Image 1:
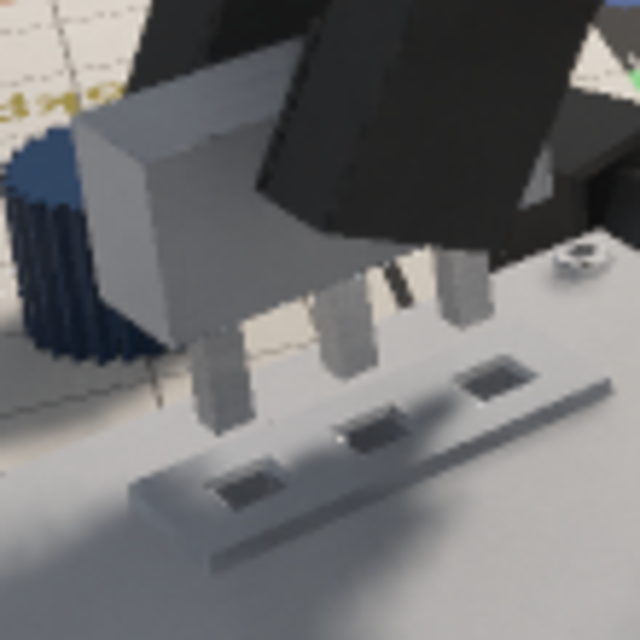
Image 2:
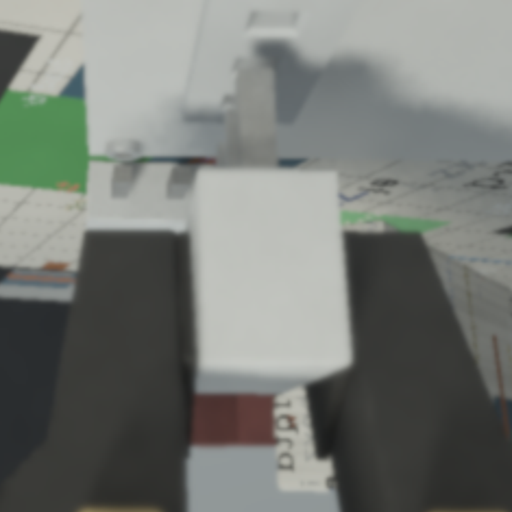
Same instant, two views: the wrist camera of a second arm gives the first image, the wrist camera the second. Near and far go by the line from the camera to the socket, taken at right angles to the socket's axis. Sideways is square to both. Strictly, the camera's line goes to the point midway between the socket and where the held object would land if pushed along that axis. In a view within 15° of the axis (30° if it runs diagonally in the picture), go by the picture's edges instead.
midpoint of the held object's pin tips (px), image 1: (350, 366)
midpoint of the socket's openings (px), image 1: (376, 428)
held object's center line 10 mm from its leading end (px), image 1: (337, 269)
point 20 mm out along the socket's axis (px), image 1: (350, 233)
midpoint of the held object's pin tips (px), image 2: (241, 114)
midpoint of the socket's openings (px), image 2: (258, 67)
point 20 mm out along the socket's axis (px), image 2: (266, 231)
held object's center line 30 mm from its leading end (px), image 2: (251, 379)
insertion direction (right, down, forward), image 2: [0.01, -0.92, 0.38]
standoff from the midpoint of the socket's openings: 6 mm
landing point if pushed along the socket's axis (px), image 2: (239, 69)
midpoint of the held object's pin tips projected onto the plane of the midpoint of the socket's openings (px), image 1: (358, 421)
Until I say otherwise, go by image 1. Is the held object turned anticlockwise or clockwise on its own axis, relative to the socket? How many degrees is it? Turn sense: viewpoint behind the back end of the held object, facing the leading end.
anticlockwise, 2 degrees
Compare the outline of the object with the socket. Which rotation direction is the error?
Counterclockwise
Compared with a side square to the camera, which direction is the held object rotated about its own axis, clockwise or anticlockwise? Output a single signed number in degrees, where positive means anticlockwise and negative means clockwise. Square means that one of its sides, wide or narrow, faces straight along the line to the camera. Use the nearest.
26
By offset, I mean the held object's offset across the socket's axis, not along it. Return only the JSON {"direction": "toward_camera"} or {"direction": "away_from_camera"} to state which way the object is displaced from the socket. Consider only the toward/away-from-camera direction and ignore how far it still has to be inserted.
{"direction": "away_from_camera"}
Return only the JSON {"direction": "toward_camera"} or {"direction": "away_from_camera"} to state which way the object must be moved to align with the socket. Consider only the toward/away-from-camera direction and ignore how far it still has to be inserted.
{"direction": "toward_camera"}
